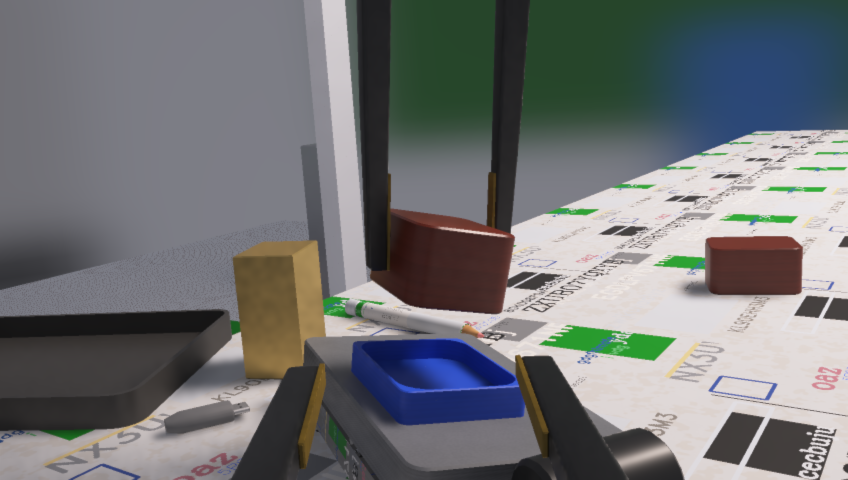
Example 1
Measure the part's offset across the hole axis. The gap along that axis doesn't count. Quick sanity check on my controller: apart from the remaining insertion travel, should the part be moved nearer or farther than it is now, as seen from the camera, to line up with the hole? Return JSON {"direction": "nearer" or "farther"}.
{"direction": "nearer"}

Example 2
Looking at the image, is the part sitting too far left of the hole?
Yes

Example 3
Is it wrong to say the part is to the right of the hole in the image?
Yes

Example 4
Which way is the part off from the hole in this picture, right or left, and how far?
Left, 2.7 mm

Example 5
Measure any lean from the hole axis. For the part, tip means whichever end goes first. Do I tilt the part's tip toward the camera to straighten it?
No.

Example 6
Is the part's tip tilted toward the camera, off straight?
Yes.

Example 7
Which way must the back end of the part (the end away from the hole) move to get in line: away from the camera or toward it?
Toward it

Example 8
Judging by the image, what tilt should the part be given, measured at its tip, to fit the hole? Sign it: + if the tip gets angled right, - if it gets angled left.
5°

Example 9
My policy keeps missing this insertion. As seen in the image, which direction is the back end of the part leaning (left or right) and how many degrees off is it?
Right, 5 degrees

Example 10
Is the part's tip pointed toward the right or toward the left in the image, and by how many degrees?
Toward the left, 5°
